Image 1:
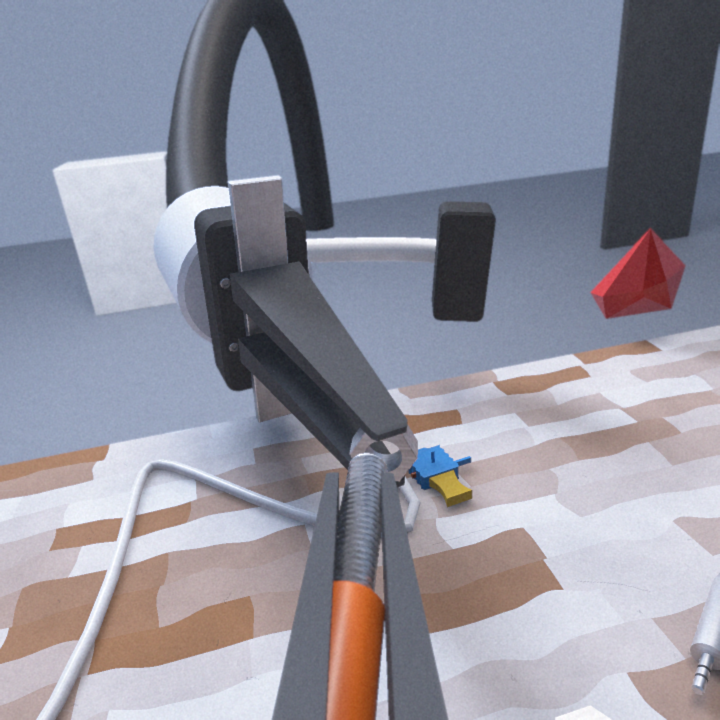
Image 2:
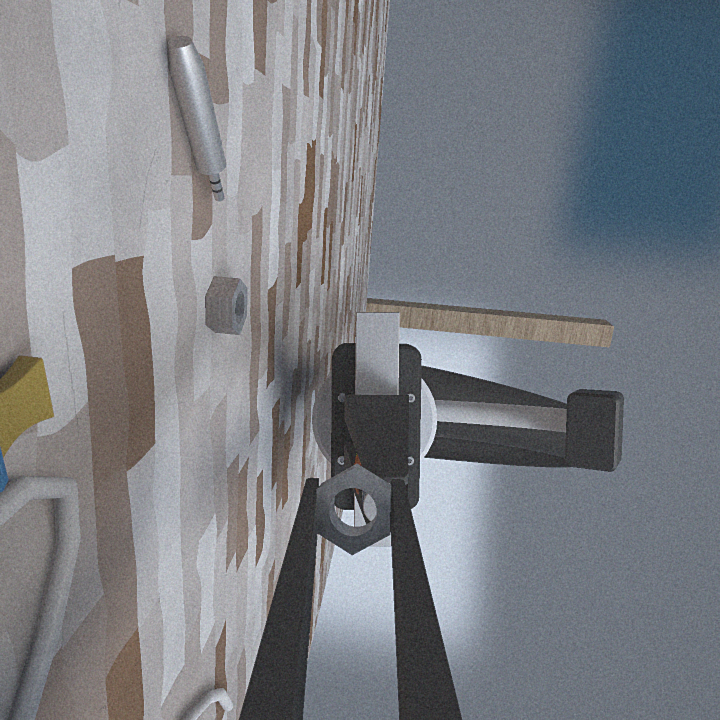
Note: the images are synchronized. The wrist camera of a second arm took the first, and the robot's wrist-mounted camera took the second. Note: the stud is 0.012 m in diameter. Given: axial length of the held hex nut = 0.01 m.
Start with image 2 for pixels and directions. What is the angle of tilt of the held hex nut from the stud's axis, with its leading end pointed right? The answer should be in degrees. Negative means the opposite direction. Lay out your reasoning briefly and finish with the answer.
Leading end at [356, 504]
10 mm back along its center line: [352, 511]
If it were straight, that would be at [356, 511]
The difference has a component of 3.3 px left
At about 3.87 px/mm, that's 3.3 / 3.87 = 0.9 mm
Its back end leans asin(0.9 / 10) = 5° that way, so its leading end points right
Answer: +5
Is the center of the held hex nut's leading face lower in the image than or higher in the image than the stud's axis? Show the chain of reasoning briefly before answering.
Leading end at [356, 504], stud at [382, 505]
Gap along the axis ≈ 14.9 mm
Pushed straight on, it lands at [356, 494]
Its miss has a component of 11.5 px toward the top of the picture
Scale that way ≈ 3.36 px/mm
Offset = 11.5 / 3.36 = 3.4 mm
Answer: higher
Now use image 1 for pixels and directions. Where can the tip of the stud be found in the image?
[368, 468]
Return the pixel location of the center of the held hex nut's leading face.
[383, 456]
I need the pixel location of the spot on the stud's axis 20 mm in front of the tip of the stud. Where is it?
[374, 427]
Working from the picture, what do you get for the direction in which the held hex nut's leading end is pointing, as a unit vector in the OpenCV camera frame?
[-0.11, 0.43, -0.90]
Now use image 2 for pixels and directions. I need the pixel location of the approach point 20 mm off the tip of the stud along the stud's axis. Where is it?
[385, 520]
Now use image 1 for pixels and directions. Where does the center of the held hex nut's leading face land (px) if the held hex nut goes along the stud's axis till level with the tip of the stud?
[379, 488]
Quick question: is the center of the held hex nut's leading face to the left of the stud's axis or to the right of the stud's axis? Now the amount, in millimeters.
right, 4.1 mm
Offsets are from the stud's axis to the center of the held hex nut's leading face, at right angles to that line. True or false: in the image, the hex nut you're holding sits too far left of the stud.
False
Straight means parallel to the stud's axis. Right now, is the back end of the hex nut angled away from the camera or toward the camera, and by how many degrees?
Away from the camera, 5 degrees
